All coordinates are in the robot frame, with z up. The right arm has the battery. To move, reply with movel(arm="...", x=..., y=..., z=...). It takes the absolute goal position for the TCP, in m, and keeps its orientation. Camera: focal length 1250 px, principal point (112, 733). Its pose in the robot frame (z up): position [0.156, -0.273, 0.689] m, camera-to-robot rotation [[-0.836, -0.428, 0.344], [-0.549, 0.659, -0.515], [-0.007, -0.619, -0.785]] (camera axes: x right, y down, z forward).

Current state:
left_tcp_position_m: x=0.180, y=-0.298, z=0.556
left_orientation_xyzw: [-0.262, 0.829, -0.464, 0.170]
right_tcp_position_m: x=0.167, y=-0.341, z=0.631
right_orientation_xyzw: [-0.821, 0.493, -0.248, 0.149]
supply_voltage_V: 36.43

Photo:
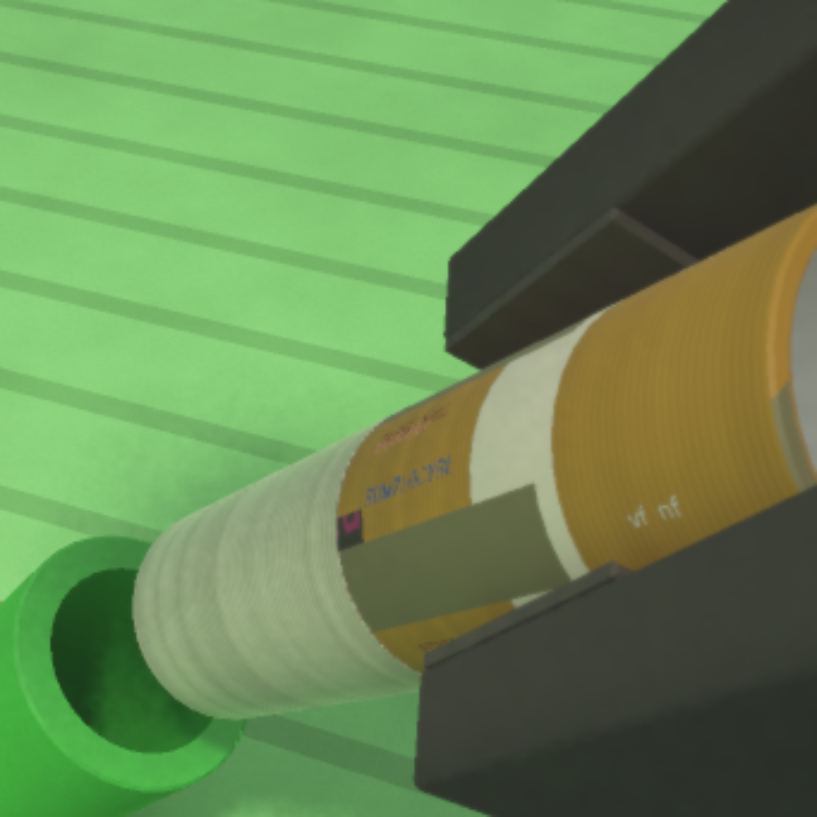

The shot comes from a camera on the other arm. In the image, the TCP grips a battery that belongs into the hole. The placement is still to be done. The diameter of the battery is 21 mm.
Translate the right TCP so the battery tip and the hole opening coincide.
movel(arm="right", x=0.177, y=-0.340, z=0.619)

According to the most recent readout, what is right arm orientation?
[-0.821, 0.493, -0.248, 0.149]

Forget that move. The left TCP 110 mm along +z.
movel(arm="left", x=0.180, y=-0.298, z=0.666)
